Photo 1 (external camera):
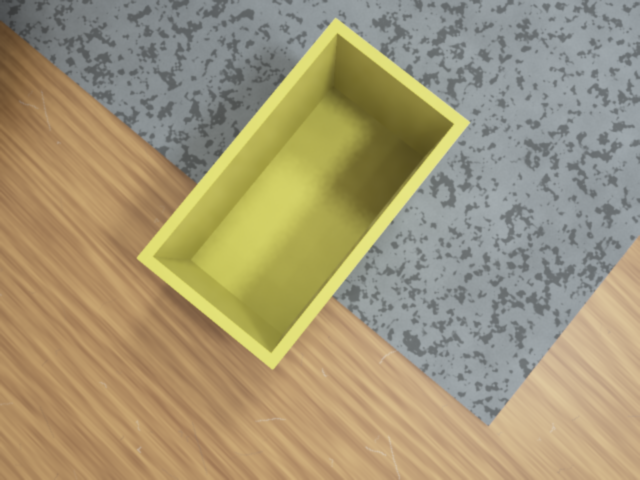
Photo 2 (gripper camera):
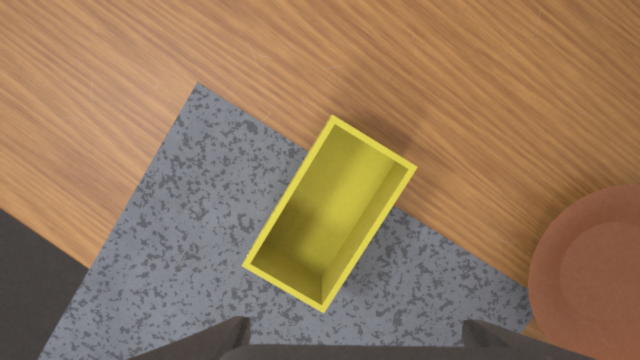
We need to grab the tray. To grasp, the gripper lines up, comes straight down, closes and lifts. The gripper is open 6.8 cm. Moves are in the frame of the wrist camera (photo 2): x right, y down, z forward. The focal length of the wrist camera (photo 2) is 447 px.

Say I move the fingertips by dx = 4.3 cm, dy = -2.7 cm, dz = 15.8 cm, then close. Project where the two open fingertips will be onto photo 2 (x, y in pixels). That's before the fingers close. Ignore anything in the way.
[350, 210] and [450, 211]

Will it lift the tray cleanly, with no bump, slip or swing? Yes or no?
Yes

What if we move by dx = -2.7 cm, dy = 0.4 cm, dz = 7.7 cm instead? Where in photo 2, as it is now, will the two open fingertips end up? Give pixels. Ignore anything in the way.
[220, 284] and [357, 285]

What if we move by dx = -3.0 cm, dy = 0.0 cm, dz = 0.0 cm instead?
[156, 327] and [367, 330]
